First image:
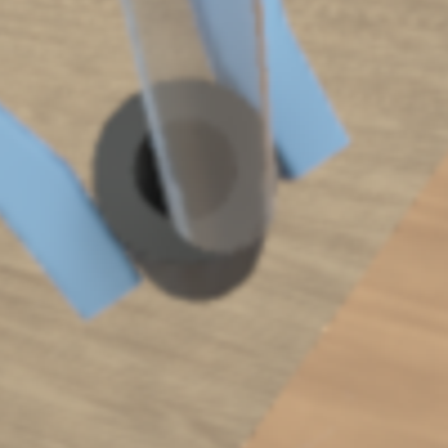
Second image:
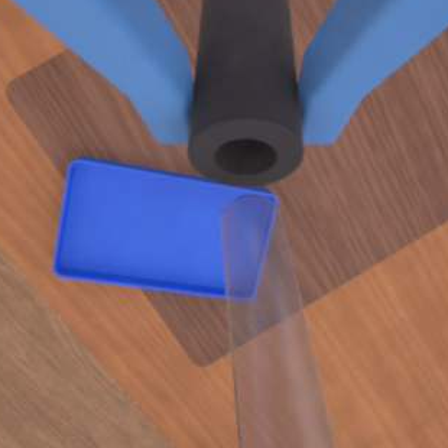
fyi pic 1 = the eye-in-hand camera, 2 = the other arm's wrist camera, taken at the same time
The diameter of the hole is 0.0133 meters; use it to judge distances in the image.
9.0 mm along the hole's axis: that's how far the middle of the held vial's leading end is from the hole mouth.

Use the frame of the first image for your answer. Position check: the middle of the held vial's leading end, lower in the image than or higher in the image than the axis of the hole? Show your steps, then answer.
Leading end at (224, 205), hole at (184, 169)
Gap along the axis ≈ 9.0 mm
Pushed straight in, it lands at (224, 215)
Its miss has a component of 46.7 px toward the bottom of the picture
Scale that way ≈ 7.86 px/mm
Offset = 46.7 / 7.86 = 5.9 mm
Answer: Lower

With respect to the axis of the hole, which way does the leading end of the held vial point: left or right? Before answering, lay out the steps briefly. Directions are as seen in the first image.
Leading end at (224, 205)
30 mm back along its center line: (205, 82)
If it were straight, that would be at (223, 164)
The difference has a component of 17.4 px left
At about 10.08 px/mm, that's 17.4 / 10.08 = 1.7 mm
Its tail end leans asin(1.7 / 30) = 3° that way, so its leading end points right
Answer: Right

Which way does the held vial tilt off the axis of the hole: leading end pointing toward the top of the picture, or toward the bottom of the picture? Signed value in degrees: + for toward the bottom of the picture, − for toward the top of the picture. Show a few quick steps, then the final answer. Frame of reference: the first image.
Leading end at (224, 205)
30 mm back along its center line: (205, 82)
If it were straight, that would be at (223, 164)
The difference has a component of 84.1 px toward the top of the picture
At about 9.93 px/mm, that's 84.1 / 9.93 = 8.5 mm
Its tail end leans asin(8.5 / 30) = 16° that way, so its leading end points toward the bottom of the picture
Answer: +16
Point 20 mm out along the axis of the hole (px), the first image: (179, 140)
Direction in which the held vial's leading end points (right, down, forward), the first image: [0.09, 0.55, 0.83]
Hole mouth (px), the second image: (245, 158)
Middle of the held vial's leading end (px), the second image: (249, 213)
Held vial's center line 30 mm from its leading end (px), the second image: (271, 355)
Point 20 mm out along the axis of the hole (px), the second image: (245, 248)
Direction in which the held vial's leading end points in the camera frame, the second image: [-0.11, -0.64, 0.76]
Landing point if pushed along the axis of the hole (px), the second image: (249, 177)

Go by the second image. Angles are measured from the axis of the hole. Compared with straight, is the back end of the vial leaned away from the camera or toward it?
Toward the camera

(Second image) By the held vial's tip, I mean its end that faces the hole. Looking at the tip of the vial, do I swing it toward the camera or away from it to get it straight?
Toward

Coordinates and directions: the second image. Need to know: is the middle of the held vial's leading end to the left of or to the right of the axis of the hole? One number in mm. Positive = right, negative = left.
+0.8

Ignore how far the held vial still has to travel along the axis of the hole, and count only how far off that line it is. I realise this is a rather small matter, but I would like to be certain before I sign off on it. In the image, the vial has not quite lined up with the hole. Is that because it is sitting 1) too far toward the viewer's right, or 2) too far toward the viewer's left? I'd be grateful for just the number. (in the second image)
1
